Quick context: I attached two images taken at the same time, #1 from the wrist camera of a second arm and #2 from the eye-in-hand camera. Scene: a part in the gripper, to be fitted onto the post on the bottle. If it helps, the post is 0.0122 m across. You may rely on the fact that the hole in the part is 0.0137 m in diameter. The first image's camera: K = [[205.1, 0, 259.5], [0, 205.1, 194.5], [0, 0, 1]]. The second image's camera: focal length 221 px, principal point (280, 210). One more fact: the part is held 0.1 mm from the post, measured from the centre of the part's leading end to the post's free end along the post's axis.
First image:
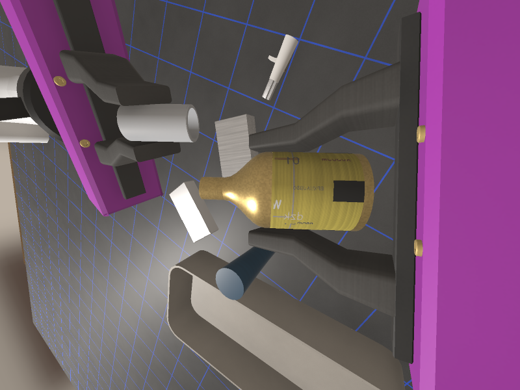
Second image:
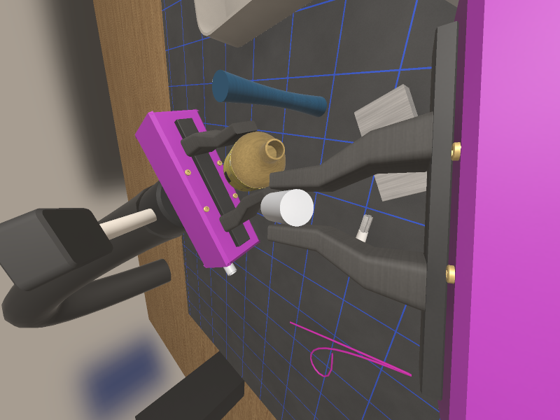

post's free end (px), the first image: (202, 188)
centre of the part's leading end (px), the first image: (193, 123)
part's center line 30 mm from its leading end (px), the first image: (130, 122)
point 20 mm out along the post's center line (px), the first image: (166, 186)
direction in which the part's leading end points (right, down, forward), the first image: [1.00, 0.03, -0.04]
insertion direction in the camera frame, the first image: [1.00, 0.03, -0.04]
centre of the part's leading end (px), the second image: (274, 207)
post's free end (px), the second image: (275, 149)
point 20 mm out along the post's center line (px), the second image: (289, 139)
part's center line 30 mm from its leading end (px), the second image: (296, 207)
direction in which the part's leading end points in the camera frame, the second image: [-0.36, -0.02, 0.93]
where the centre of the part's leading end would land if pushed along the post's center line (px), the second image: (274, 207)
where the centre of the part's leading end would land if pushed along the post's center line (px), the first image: (193, 123)
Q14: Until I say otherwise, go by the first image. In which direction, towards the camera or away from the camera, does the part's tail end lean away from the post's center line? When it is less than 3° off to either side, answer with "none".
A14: none
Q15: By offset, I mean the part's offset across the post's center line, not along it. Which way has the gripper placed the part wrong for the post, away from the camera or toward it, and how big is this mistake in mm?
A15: Toward the camera, 10.2 mm.
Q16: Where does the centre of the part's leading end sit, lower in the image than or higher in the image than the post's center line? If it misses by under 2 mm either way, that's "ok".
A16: higher
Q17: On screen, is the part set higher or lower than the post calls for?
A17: higher
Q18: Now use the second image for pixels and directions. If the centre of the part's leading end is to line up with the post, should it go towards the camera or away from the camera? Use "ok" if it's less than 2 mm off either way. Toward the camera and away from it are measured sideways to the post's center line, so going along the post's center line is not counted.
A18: away
